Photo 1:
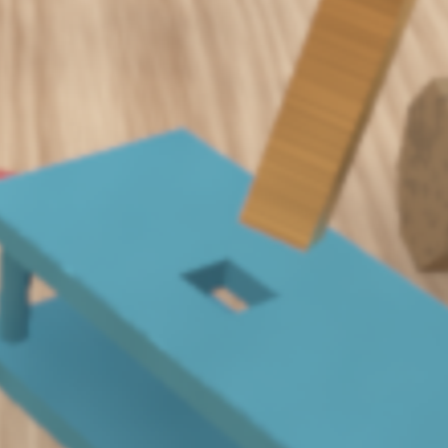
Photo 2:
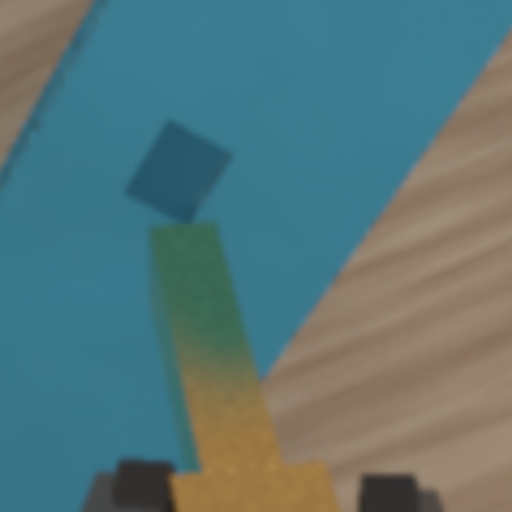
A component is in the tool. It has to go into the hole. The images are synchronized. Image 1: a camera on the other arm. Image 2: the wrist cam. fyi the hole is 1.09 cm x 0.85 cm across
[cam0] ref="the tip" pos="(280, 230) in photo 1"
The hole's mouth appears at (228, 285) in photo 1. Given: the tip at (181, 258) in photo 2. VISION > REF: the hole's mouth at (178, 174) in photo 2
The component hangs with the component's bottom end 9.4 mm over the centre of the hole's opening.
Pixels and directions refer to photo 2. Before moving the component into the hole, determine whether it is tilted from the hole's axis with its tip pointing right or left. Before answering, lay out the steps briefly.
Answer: Tip at (181, 258)
30 mm back along its center line: (230, 459)
If it were straight, that would be at (156, 429)
The difference has a component of 78.3 px right
At about 11.0 px/mm, that's 78.3 / 11.0 = 7.1 mm
Its rear end leans asin(7.1 / 30) = 14° that way, so its tip points left
Answer: Left

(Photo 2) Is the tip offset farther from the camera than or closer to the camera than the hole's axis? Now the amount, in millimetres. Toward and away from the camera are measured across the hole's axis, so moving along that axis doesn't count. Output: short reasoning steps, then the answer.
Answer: Photo 2: tip at (181, 258), hole at (178, 174)
Photo 1: tip at (280, 230), hole at (228, 285)
Let g be the gap along the axis, d the offset away from photo 2's camera, and s the offset to the right in photo 2
s ≈ 1.9 mm
In photo 2 it looks 8.9 mm out along the axis: 0.47 g + 0.88 d - 0.01 s = 8.9
In photo 1 it looks 7.7 mm out along the axis: 0.85 g - 0.23 d + 0.47 s = 7.7
Solving: g = 9.4 mm, d = 5.1 mm
Answer: Farther, 5.1 mm

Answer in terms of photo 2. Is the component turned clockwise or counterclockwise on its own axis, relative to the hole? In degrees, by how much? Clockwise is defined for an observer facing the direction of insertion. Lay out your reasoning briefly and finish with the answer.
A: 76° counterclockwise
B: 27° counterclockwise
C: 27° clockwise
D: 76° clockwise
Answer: Across its tip, its midline runs from (148, 261) to (214, 256)
Matched to the hole, that would run from (152, 248) to (210, 268)
So it's rolled about 27° counterclockwise
Answer: B
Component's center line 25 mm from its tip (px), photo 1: (352, 42)
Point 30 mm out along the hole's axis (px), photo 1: (260, 72)
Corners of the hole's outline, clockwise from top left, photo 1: (178, 274), (228, 258), (280, 296), (229, 314)
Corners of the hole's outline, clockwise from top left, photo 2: (168, 118), (235, 154), (188, 227), (122, 193)
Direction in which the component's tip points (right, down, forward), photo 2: [-0.25, -0.54, 0.81]
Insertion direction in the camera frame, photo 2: [-0.04, -0.42, 0.91]
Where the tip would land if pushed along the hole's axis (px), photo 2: (188, 216)
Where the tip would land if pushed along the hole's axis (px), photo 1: (270, 293)
